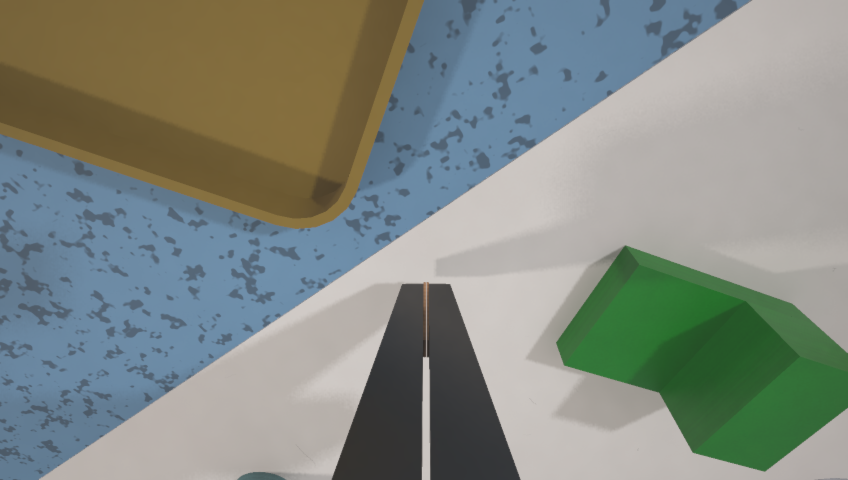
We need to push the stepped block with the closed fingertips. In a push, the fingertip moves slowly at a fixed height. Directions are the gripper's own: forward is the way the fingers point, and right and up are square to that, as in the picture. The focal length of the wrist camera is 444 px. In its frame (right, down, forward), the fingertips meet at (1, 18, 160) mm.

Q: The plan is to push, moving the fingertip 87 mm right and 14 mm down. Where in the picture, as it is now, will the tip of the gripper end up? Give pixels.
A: (657, 319)

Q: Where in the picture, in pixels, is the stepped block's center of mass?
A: (713, 358)

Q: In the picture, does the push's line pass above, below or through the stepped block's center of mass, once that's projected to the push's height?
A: Above it

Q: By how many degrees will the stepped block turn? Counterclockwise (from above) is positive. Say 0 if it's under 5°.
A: -7

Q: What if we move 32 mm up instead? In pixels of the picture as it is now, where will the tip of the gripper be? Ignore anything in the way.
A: (425, 211)

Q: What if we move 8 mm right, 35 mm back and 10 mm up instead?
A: (455, 337)

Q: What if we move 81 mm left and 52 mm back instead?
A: (115, 410)

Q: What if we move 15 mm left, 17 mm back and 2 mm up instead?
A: (379, 317)

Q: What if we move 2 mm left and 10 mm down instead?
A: (421, 312)
